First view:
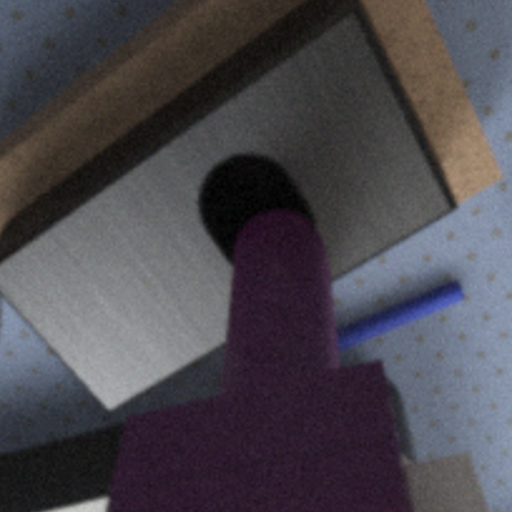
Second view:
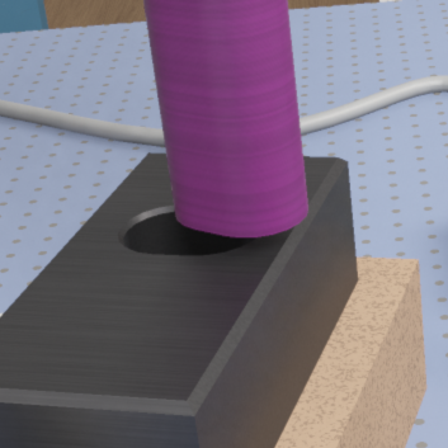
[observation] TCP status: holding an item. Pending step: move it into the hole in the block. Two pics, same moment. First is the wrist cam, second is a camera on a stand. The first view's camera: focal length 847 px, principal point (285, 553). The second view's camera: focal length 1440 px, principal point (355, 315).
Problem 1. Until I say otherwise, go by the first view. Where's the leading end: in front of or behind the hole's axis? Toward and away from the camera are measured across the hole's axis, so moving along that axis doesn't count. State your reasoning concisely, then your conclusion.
The first view: leading end at (283, 270), hole at (258, 219)
The second view: leading end at (241, 211), hole at (191, 229)
Let g be the gap along the axis, d the offset away from the first view's camera, and s the offset to the right in the first view
s ≈ 6.3 mm
In the first view it looks 10.5 mm out along the axis: 0.37 g + 0.93 d - 0.04 s = 10.5
In the second view it looks 2.1 mm out along the axis: 0.91 g - 0.36 d + 0.23 s = 2.1
Solving: g = 4.6 mm, d = 9.7 mm
So: behind
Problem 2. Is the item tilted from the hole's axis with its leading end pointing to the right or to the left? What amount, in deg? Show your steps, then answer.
Leading end at (283, 270)
50 mm back along its center line: (284, 385)
If it were straight, that would be at (283, 385)
The difference has a component of 0.8 px to the right
At about 5.23 px/mm, that's 0.8 / 5.23 = 0.2 mm
Its rear end leans asin(0.2 / 50) = 0° that way
So: 0°
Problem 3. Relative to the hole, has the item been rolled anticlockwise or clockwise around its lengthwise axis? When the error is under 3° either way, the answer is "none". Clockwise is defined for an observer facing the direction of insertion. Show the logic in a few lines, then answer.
Across its leading end, its midline runs from (240, 280) to (327, 259)
Matched to the hole, that would run from (246, 292) to (322, 246)
So it's rolled about 18° clockwise
So: clockwise
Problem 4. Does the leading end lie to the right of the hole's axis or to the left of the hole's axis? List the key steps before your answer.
Leading end at (283, 270), hole at (258, 219)
Gap along the axis ≈ 4.6 mm
Pushed straight in, it lands at (283, 261)
Its miss has a component of 26.7 px to the right
Scale that way ≈ 4.27 px/mm
Offset = 26.7 / 4.27 = 6.3 mm
So: right
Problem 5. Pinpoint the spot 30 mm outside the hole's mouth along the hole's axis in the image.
(254, 277)
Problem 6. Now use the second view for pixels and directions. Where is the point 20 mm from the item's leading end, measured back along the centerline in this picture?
(229, 118)
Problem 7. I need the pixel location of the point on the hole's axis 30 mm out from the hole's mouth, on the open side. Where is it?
(170, 90)
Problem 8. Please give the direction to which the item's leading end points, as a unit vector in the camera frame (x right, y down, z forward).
[0.08, 0.87, 0.48]
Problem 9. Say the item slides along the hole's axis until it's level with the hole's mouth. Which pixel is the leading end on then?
(244, 231)
